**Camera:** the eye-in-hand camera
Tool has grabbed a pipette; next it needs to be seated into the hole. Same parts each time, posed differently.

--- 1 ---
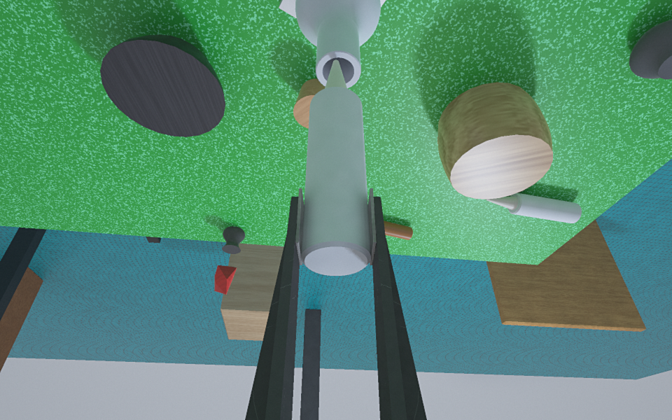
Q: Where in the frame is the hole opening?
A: (338, 71)

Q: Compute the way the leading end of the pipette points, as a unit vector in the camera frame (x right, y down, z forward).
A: [0.00, -0.82, 0.57]

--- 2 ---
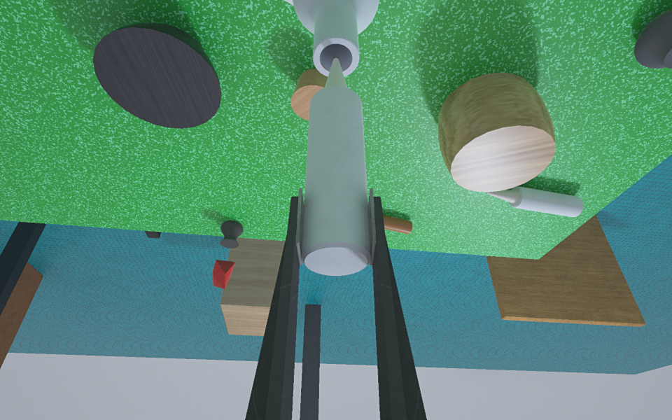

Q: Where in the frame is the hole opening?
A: (336, 58)

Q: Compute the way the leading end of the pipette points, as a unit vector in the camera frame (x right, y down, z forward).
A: [0.00, -0.82, 0.57]

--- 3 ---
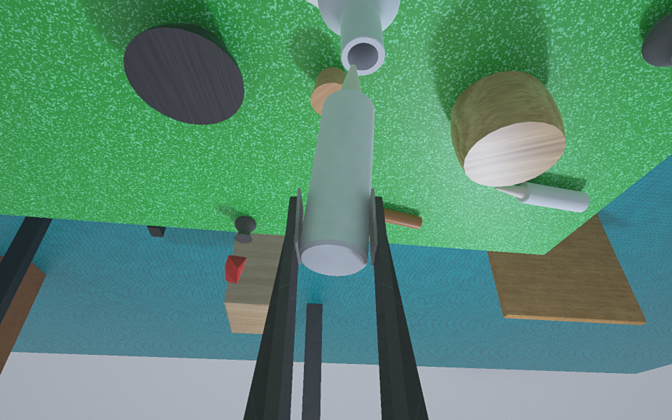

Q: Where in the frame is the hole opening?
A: (362, 57)

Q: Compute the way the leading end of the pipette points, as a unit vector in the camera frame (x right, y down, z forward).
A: [0.09, -0.80, 0.59]

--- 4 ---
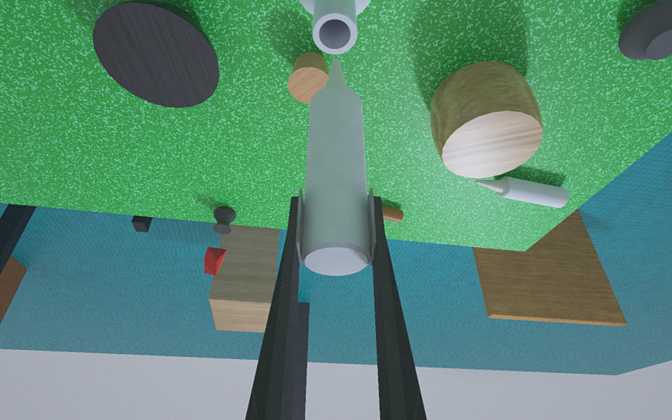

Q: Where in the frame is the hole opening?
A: (334, 34)

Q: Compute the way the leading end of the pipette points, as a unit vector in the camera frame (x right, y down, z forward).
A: [0.00, -0.82, 0.57]

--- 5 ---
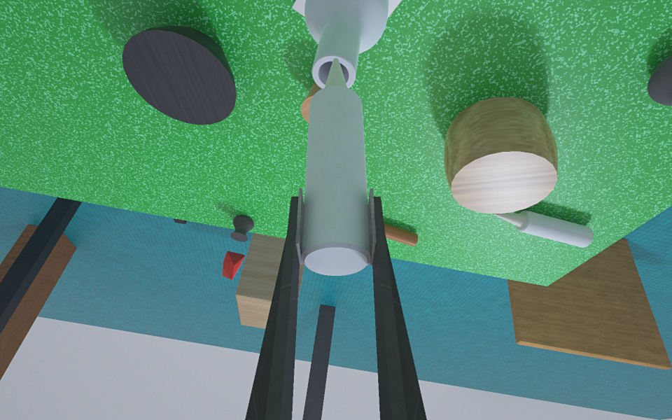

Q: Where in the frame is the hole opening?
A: (333, 74)

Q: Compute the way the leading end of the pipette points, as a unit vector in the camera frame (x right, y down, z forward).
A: [0.00, -0.82, 0.57]

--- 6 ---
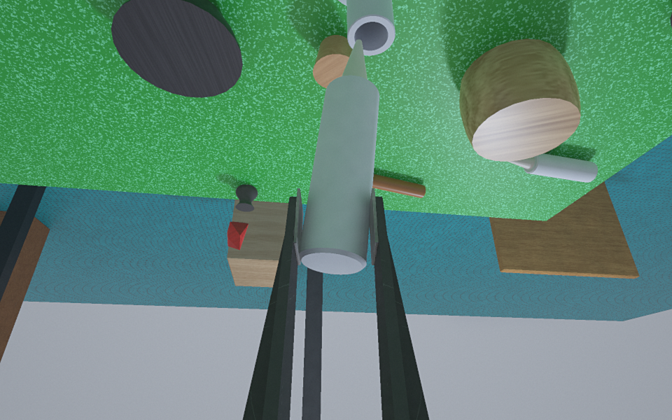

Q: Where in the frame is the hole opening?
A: (371, 36)

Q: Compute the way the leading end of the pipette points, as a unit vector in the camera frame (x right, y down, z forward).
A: [0.11, -0.88, 0.46]

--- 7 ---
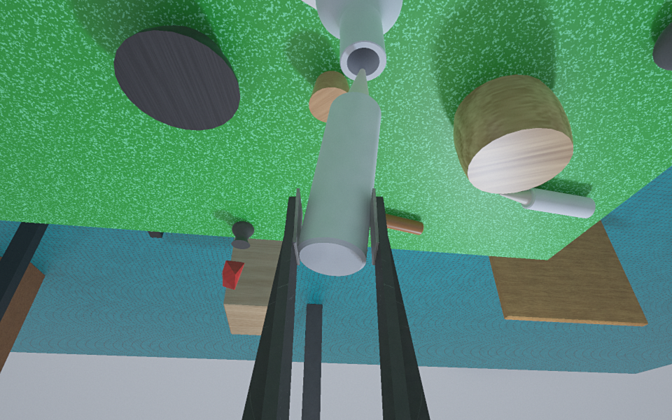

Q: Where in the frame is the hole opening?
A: (363, 62)

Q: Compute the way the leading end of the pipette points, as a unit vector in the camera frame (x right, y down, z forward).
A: [0.14, -0.78, 0.61]

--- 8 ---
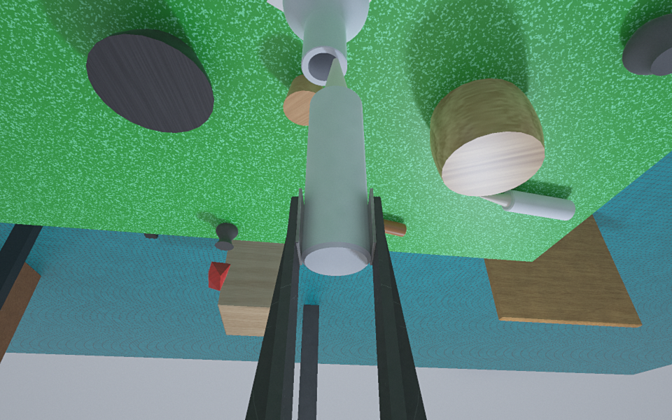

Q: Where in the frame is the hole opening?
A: (324, 67)

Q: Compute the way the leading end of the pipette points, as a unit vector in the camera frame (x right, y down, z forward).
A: [0.00, -0.82, 0.57]
